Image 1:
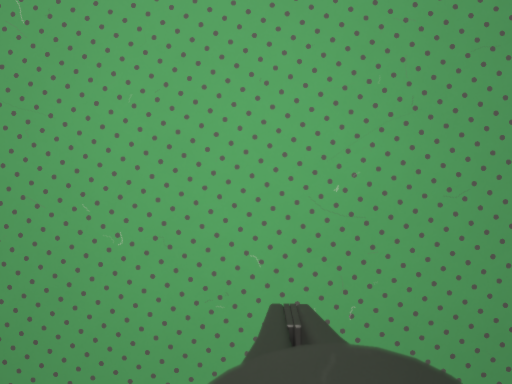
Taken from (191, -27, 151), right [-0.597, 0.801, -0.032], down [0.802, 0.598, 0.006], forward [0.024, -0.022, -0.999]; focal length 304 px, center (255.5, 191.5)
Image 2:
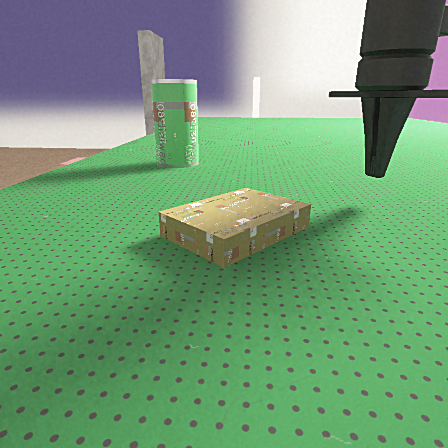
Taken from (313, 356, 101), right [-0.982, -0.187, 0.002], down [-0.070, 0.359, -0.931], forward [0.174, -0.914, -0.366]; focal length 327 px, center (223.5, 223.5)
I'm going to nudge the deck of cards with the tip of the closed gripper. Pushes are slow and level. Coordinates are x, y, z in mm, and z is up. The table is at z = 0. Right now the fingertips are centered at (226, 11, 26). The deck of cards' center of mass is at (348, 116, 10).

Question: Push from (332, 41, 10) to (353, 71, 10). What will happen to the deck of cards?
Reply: It slides, and turns counterclockwise by about 10° (seen from above).
